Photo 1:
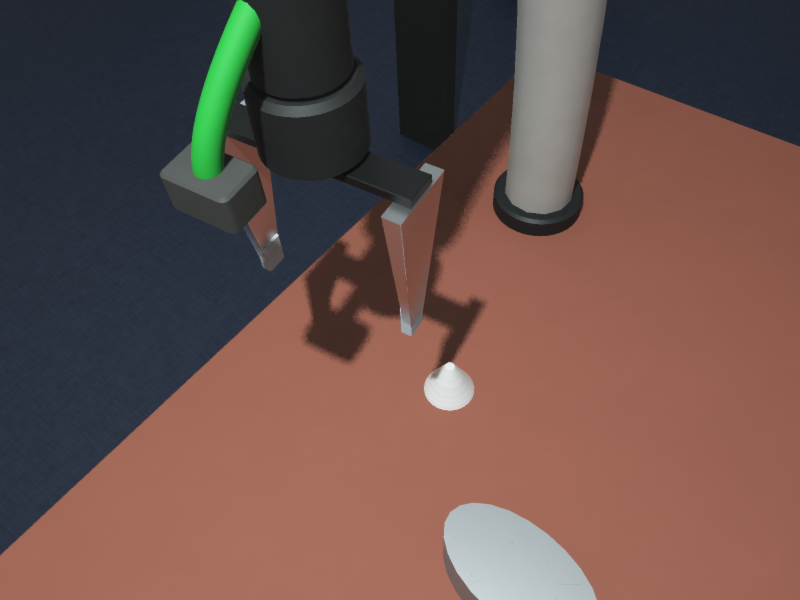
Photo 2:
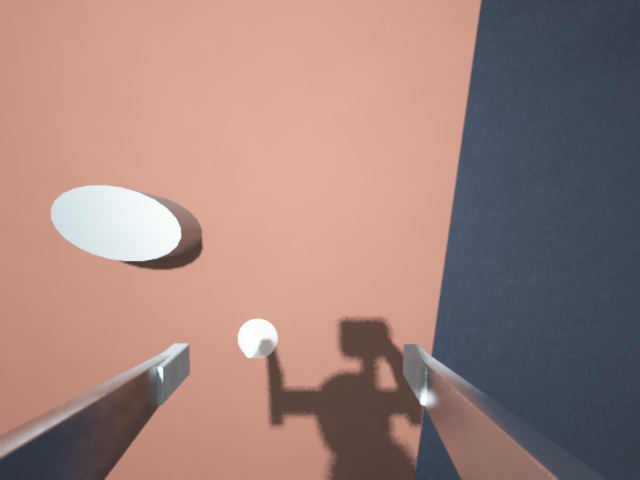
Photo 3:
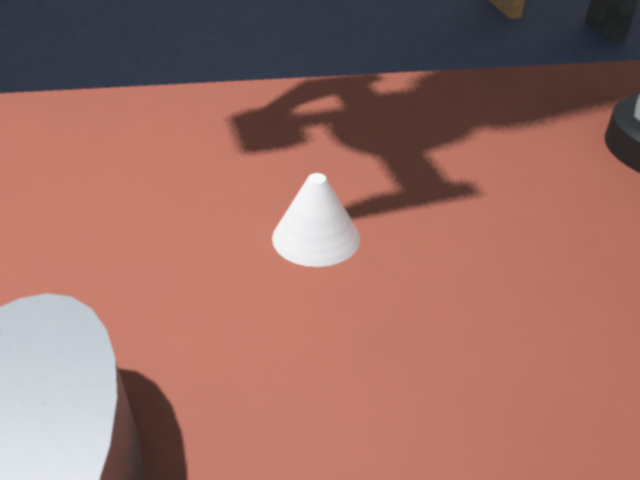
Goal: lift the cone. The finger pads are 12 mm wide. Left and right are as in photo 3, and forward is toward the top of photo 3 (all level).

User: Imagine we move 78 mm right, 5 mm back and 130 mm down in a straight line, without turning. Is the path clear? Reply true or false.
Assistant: true
